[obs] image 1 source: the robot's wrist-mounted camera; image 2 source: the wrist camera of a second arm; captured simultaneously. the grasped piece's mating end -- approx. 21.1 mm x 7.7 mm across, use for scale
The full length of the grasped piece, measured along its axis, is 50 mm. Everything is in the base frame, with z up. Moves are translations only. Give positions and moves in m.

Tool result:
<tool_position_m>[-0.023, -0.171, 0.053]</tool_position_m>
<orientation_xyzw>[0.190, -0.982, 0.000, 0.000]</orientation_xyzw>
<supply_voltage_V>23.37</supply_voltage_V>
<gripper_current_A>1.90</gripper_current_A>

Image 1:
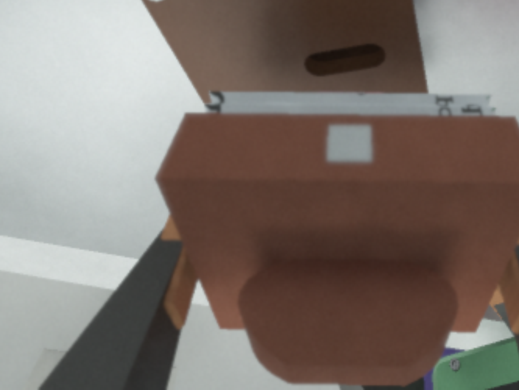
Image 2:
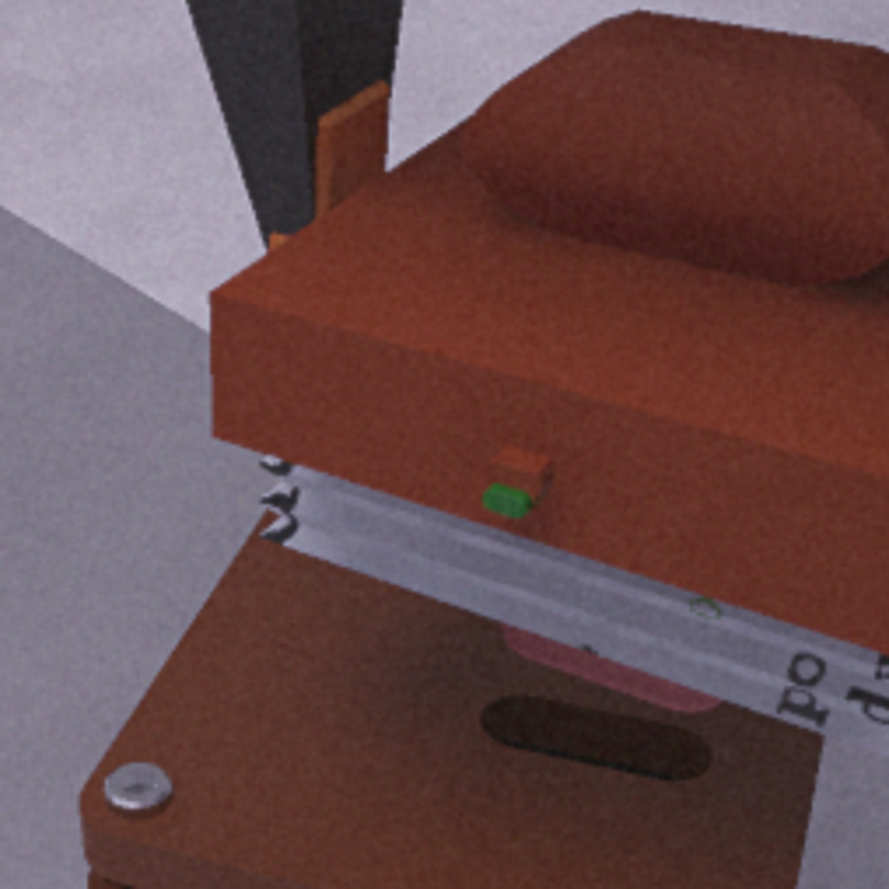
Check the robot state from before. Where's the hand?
[-0.023, -0.171, 0.053]
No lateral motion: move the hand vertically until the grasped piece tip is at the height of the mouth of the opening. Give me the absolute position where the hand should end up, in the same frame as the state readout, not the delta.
[-0.023, -0.171, 0.041]
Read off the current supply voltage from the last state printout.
23.37 V
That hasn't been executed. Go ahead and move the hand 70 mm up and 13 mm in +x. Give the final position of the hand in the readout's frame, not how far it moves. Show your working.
Now at [-0.023, -0.171, 0.053]
Move by [0.013, 0.000, 0.070]
x: -0.023 + 0.013 = -0.010
y: -0.171 + 0.000 = -0.171
z: 0.053 + 0.070 = 0.123
Final answer: [-0.010, -0.171, 0.123]
